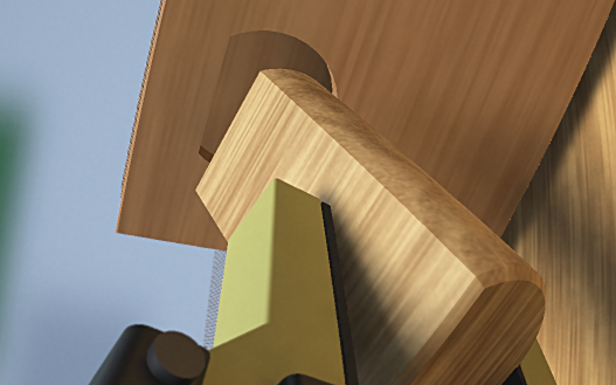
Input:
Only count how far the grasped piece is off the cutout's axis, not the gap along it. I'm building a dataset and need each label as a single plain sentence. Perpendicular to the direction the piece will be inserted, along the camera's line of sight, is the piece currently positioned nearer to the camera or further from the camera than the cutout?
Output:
It is positioned further from the camera.
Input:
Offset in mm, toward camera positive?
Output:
-2.1 mm
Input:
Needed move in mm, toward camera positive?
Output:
2.1 mm
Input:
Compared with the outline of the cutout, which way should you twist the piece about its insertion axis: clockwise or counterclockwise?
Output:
Twist it counterclockwise.
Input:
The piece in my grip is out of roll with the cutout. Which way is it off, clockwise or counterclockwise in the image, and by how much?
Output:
Clockwise, by 15°.
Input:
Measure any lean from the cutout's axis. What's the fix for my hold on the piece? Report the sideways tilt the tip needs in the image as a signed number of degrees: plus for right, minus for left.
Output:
16°
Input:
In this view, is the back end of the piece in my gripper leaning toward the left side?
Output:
No
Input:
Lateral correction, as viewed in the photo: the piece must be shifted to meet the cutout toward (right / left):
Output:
Right
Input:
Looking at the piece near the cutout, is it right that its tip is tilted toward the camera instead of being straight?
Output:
Yes
